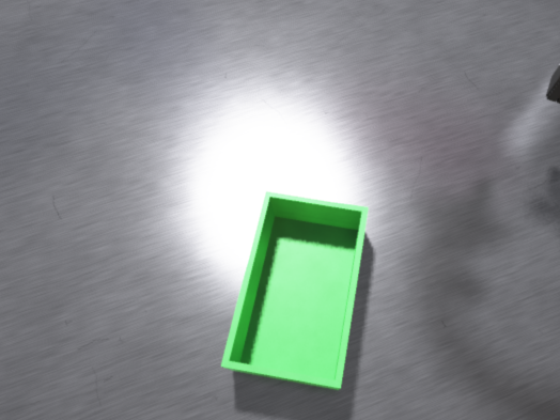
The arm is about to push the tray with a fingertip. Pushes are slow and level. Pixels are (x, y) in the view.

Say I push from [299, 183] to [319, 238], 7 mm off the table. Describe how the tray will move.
It slides, and turns clockwise by about 10° (seen from above).
